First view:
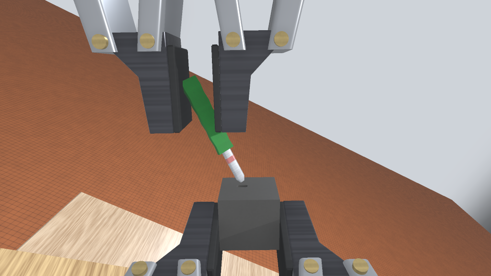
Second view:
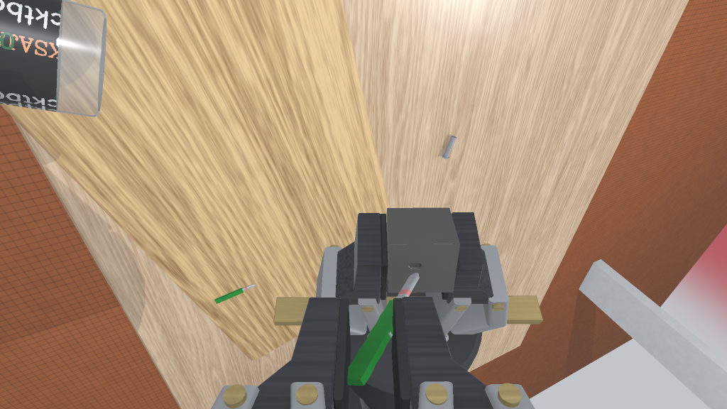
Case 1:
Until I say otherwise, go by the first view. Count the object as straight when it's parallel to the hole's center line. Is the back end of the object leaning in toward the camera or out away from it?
away
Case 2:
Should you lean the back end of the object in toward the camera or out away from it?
toward
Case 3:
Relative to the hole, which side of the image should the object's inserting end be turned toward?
Left
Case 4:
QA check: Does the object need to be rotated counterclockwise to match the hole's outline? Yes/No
No
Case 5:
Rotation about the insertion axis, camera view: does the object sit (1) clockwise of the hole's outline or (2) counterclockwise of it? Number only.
2
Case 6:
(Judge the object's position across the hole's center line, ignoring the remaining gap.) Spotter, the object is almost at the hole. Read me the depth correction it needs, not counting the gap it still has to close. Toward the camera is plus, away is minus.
-1 mm
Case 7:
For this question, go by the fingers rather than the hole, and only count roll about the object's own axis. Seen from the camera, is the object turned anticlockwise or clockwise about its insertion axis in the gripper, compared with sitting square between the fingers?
Anticlockwise
